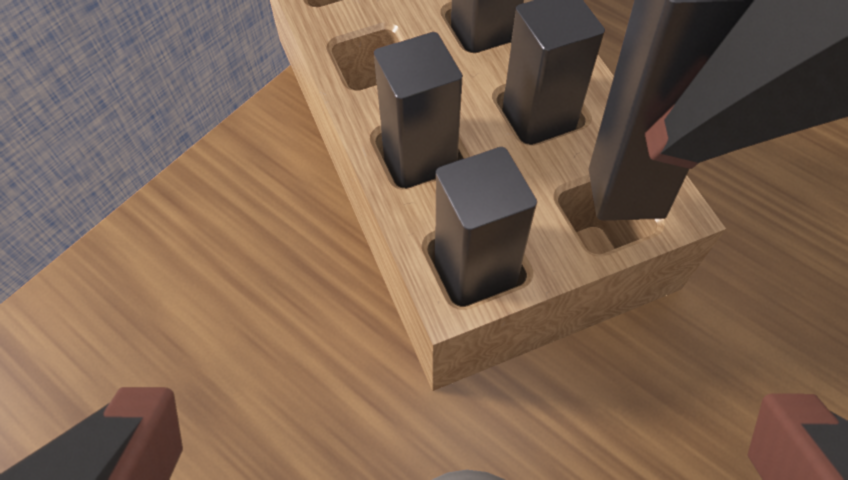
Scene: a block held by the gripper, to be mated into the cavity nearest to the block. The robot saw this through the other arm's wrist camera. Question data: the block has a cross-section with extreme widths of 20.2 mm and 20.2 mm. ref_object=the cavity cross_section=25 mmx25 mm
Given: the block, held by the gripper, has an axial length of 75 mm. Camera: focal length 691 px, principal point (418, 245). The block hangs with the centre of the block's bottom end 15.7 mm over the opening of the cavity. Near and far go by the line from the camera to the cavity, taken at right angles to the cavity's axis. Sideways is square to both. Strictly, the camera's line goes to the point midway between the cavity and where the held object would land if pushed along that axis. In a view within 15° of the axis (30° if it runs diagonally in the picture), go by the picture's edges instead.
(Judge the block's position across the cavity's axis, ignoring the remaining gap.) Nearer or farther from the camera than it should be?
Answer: nearer

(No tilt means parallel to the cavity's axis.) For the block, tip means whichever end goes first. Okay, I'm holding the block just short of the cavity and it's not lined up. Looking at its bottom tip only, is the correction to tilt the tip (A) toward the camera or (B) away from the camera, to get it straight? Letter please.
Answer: B

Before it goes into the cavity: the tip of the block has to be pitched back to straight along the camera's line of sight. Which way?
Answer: Away from the lens

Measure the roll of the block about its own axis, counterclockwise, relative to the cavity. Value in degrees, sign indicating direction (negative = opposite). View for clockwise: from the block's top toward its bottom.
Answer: -22

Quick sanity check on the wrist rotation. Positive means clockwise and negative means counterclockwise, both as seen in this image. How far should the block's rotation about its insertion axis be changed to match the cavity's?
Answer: -22°

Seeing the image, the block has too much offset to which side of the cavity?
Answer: The right

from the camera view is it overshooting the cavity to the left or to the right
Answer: to the right

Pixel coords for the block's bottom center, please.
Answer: (626, 191)

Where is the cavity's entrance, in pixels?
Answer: (608, 209)

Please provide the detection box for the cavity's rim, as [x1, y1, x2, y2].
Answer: [554, 167, 663, 255]

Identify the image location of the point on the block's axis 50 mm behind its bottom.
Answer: (674, 62)

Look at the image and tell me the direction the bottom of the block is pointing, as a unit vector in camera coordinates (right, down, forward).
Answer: [0.04, 0.53, 0.85]

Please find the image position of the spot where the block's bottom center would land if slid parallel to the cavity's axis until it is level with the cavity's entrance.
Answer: (614, 219)
